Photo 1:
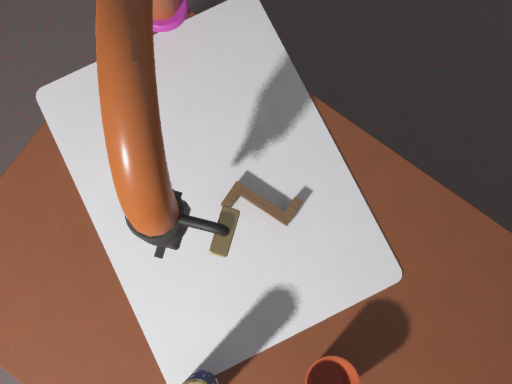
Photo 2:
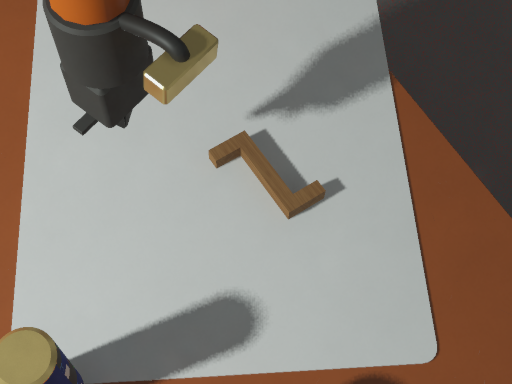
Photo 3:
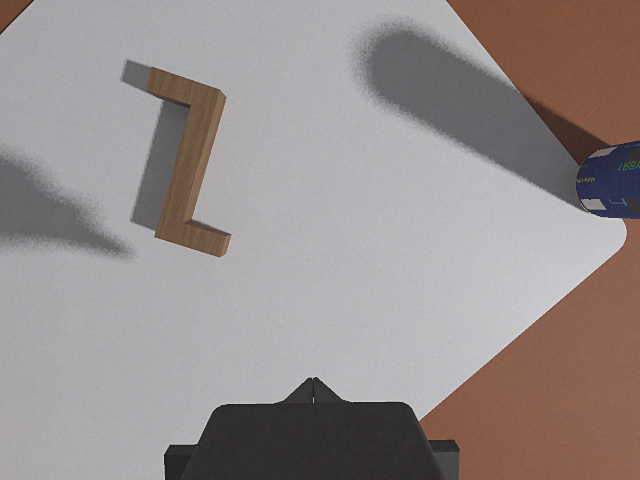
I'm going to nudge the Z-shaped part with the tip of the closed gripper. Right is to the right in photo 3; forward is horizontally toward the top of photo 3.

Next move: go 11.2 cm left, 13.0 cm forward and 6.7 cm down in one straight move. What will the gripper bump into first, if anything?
Nothing
